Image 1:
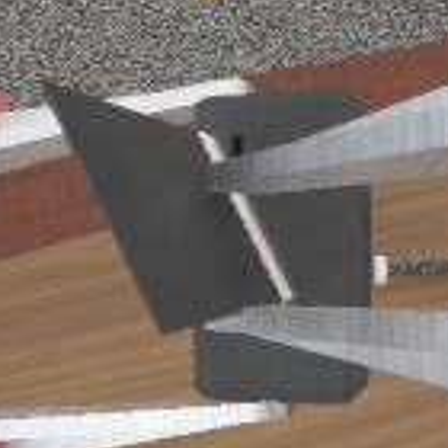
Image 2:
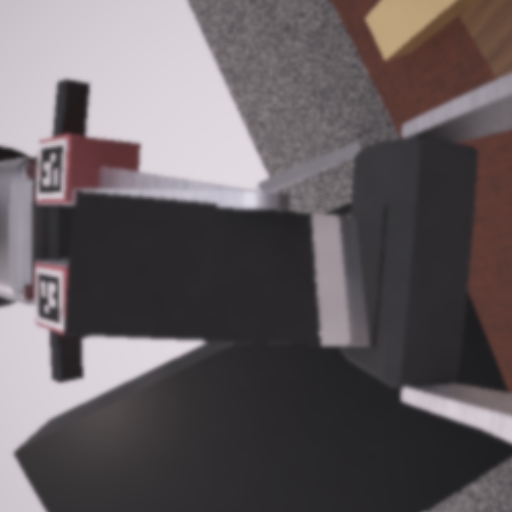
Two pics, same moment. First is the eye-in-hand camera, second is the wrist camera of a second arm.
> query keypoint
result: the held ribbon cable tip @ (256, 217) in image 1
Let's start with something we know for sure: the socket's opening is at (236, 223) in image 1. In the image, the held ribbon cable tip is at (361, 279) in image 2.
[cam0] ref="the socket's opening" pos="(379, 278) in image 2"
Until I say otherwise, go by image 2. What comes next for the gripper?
Turn the held ribbon cable 27° clockwise, as seen from its rear end. Move the held ribbon cable 3.8 mm to the near side. Then push it straight in.

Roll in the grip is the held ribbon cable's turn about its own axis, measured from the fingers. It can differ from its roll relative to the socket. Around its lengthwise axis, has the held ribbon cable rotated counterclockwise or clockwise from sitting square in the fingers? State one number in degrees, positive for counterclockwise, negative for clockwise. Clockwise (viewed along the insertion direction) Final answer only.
27
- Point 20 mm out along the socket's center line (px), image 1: (198, 215)
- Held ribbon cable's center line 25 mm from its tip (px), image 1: (206, 212)
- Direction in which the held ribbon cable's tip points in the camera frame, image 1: [0.44, -0.04, 0.90]
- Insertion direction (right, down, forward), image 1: [0.42, 0.00, 0.91]
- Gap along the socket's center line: 2.1 mm
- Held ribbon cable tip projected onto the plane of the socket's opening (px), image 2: (371, 279)
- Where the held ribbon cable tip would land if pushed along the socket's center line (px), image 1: (259, 218)
